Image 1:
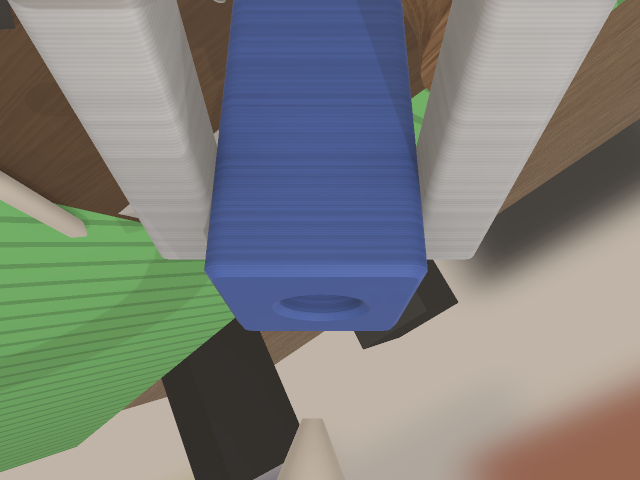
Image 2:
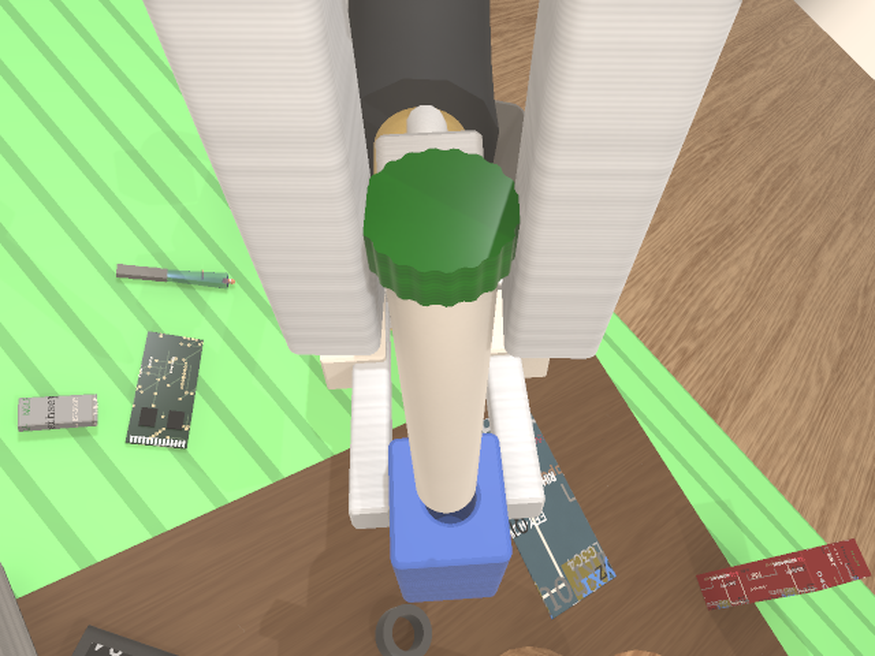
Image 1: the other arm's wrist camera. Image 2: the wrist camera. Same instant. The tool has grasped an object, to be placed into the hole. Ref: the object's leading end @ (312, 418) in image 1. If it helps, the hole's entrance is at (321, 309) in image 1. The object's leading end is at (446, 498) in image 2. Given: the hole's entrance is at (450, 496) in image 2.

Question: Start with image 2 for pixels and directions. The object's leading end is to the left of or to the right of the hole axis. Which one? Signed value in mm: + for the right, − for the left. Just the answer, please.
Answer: -1.1

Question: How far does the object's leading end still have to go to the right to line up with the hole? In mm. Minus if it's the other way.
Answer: 1.1

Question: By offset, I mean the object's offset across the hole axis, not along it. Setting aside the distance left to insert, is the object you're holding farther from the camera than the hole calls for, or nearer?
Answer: Nearer

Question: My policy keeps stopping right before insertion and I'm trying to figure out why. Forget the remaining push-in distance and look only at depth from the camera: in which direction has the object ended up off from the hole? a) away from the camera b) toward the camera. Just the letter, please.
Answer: b

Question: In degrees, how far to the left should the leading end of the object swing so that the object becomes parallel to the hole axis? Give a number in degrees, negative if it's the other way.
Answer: 1

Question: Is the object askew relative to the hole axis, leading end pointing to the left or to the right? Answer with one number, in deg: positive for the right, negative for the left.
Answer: 1
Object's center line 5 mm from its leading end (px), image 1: (311, 449)
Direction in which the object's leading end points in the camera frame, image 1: [0.01, -0.91, 0.40]
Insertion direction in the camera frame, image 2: [0.00, 0.52, 0.85]
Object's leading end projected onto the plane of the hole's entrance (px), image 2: (446, 517)
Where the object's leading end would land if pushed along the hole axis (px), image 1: (313, 317)

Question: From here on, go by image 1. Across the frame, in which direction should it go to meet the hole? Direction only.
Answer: right
